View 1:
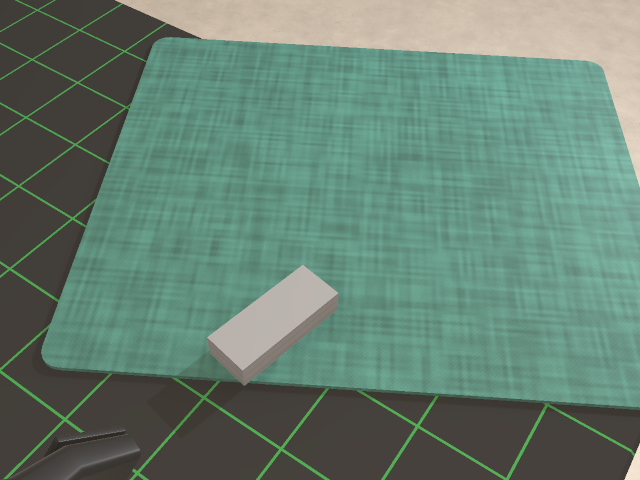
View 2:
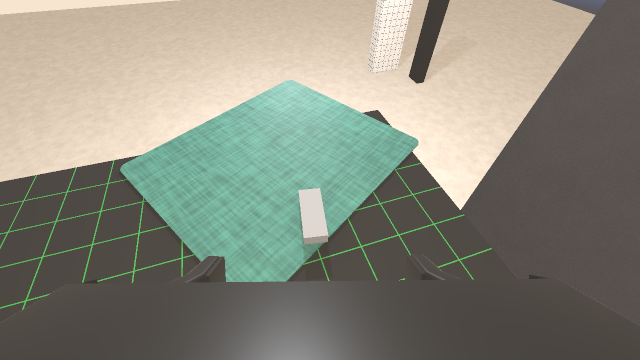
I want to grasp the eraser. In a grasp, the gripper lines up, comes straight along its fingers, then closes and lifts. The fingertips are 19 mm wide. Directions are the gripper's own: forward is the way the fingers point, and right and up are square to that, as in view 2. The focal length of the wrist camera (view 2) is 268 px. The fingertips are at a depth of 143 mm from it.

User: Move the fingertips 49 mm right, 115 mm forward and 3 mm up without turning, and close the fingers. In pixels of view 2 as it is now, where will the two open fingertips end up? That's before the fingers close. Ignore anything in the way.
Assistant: (316, 210) and (416, 209)

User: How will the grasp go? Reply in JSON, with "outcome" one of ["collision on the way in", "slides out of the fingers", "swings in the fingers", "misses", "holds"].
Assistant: {"outcome": "collision on the way in"}

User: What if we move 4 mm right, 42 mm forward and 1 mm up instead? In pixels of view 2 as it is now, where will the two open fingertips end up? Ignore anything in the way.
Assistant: (251, 241) and (390, 240)

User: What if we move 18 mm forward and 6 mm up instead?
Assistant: (235, 247) and (395, 246)
